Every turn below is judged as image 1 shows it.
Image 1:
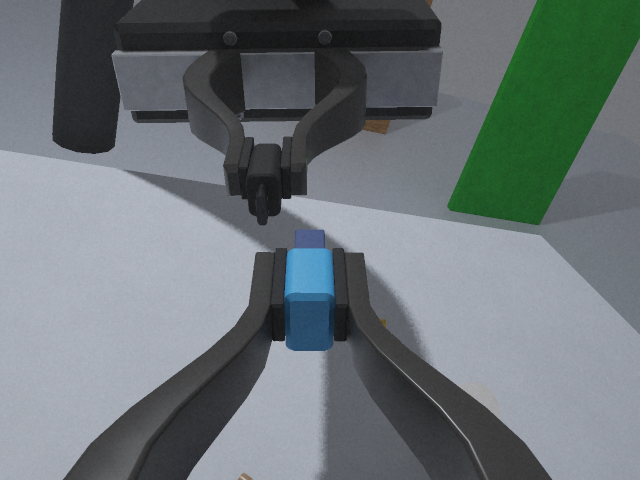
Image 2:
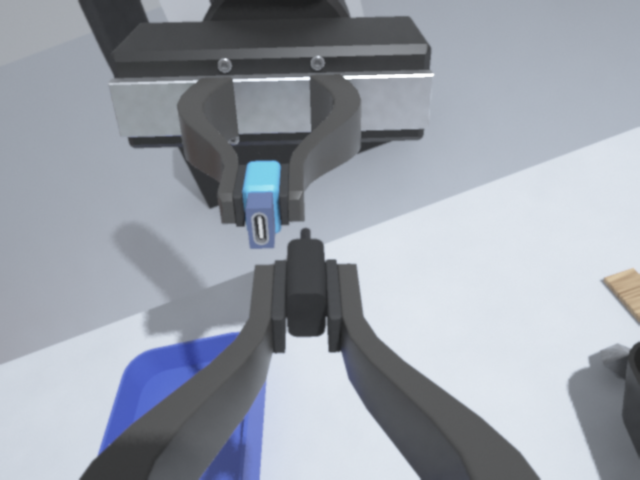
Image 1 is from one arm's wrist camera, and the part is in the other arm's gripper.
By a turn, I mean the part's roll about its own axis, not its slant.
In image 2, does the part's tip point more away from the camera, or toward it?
Away
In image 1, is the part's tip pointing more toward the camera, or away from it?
Toward
